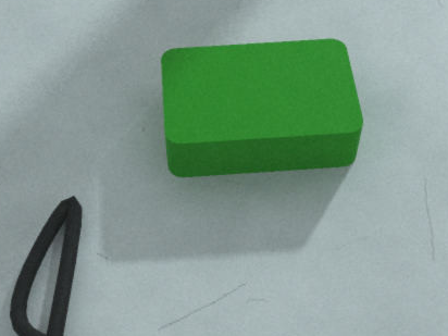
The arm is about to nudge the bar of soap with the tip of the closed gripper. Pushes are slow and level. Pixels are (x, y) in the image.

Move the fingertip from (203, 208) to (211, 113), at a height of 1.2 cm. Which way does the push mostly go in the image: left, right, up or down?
up

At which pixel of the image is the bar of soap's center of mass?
(258, 106)

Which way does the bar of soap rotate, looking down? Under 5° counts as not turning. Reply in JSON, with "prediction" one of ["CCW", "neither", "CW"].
{"prediction": "CW"}
